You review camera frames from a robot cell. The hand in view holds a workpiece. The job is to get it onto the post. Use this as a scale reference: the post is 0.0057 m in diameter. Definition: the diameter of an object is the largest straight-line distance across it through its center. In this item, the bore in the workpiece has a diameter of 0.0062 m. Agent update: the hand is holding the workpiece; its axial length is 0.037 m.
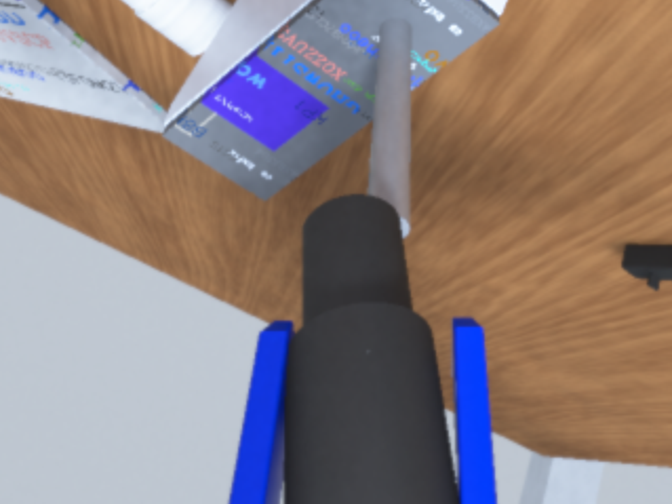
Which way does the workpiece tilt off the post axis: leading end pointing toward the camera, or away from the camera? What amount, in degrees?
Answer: Away, 1°

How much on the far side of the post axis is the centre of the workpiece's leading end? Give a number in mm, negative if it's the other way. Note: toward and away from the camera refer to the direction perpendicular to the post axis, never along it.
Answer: -1.9

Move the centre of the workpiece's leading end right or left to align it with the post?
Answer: Right
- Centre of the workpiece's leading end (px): (351, 227)
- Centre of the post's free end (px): (387, 228)
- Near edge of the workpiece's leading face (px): (353, 192)
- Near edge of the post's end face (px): (388, 213)
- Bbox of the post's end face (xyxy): [365, 213, 409, 243]
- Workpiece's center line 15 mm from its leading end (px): (359, 341)
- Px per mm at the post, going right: 7.7
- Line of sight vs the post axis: 51°
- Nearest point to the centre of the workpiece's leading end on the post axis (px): (386, 239)
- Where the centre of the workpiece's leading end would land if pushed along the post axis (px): (352, 217)
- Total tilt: 8°
